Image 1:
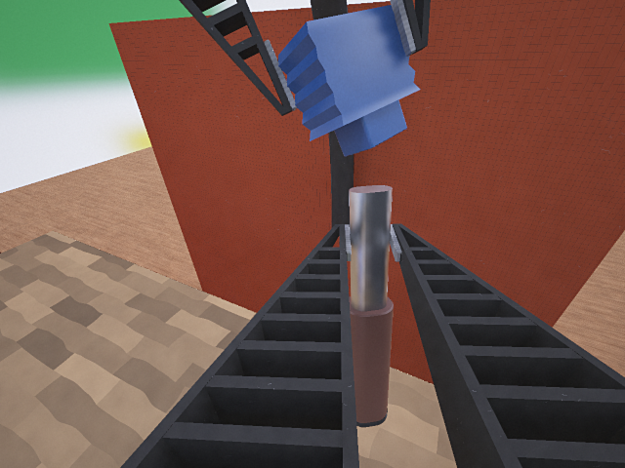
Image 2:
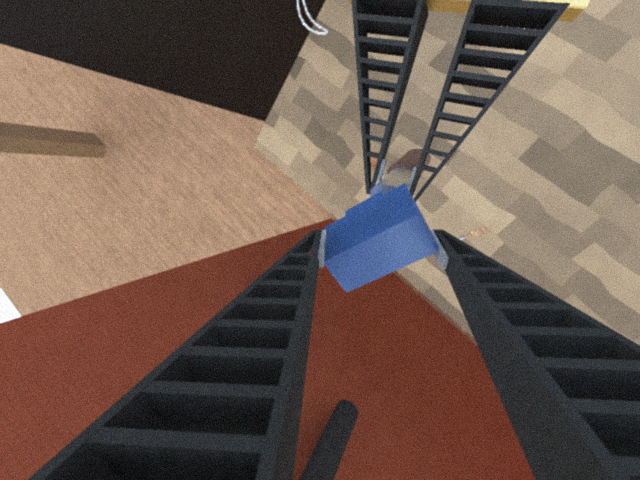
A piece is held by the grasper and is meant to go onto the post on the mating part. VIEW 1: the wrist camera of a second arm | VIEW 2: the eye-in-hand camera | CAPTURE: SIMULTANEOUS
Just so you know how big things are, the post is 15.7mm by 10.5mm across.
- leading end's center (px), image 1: [375, 142]
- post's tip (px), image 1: [370, 188]
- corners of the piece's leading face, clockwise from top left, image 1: [343, 157], [377, 138], [408, 127], [372, 148]
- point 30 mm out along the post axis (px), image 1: [372, 97]
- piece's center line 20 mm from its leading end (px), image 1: [355, 85]
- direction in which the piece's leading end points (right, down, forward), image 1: [0.40, 0.86, 0.31]
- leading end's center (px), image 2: [370, 213]
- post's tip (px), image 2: [385, 195]
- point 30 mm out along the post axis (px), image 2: [369, 213]
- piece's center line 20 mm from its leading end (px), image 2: [374, 233]
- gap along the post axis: 15 mm
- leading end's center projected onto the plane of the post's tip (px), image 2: [378, 204]
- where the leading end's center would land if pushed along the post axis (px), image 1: [374, 185]
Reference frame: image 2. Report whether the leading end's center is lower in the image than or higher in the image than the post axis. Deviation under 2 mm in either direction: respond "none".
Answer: lower
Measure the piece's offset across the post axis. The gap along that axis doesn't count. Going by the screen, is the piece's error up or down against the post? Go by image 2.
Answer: The error is down on the screen.
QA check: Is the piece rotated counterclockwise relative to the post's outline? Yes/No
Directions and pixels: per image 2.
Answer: Yes
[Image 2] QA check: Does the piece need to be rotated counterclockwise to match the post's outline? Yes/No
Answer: No
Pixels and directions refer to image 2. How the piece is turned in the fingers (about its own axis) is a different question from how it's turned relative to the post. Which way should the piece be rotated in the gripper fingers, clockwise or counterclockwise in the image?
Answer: Clockwise
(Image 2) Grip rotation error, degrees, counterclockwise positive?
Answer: +31°
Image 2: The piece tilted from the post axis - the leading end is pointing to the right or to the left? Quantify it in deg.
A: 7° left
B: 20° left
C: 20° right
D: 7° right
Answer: B
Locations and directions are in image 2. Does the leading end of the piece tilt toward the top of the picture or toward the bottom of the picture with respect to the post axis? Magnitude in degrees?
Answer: 5° up
